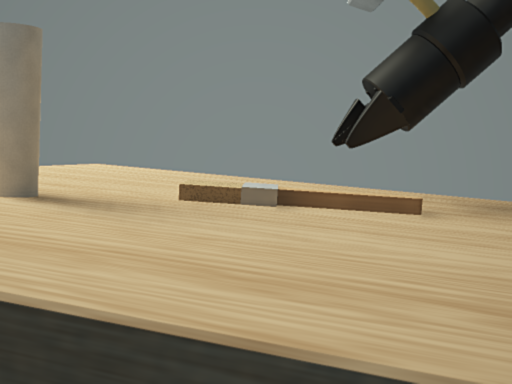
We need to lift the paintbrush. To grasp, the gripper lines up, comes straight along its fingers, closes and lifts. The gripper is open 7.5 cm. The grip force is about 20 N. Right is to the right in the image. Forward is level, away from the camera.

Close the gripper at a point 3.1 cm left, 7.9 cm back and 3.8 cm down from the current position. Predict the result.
It's held firmly, and lifts cleanly.
